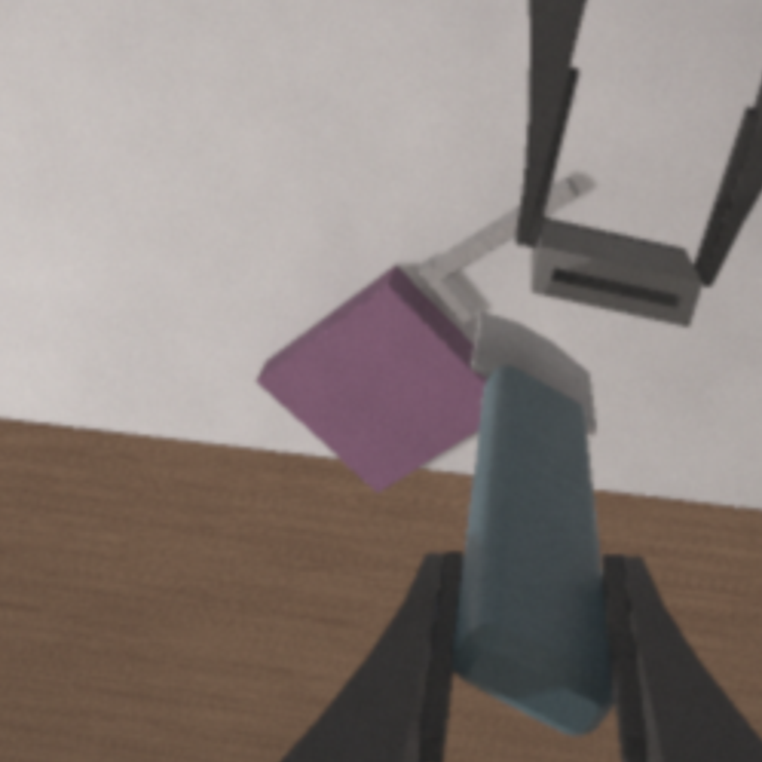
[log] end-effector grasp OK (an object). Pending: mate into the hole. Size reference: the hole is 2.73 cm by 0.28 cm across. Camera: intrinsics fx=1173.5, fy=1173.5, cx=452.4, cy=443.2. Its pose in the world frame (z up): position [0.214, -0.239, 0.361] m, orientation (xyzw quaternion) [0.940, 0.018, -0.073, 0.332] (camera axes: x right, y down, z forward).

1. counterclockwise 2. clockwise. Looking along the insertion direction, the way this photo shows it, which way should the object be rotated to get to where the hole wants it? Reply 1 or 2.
1

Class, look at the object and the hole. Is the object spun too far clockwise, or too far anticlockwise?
clockwise

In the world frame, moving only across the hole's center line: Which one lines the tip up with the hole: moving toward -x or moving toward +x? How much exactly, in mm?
+x, 16.2 mm

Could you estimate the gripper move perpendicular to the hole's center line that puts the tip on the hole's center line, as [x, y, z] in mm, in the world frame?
[16.2, 9.6, -4.0]

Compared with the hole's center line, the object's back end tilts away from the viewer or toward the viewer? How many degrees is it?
0°

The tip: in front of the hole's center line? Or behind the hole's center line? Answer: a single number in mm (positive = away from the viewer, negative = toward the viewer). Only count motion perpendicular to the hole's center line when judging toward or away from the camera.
7.6

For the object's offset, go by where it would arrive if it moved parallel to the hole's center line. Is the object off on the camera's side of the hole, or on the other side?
the other side

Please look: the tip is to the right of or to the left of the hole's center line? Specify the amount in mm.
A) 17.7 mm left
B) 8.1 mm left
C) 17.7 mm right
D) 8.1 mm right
A

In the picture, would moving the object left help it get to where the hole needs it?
No

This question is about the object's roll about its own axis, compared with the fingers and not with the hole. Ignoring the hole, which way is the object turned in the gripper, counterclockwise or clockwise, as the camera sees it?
It's turned clockwise in the gripper.

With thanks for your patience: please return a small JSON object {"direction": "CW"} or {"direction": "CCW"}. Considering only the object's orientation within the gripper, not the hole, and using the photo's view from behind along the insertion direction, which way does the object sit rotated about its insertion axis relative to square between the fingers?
{"direction": "CW"}

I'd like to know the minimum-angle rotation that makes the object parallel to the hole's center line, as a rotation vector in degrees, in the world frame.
[1, 0, 0]
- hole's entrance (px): (615, 287)
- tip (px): (534, 333)
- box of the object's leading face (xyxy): [517, 322, 552, 343]
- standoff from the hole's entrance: 0.7 mm
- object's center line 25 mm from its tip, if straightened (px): (534, 373)
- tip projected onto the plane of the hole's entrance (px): (534, 331)
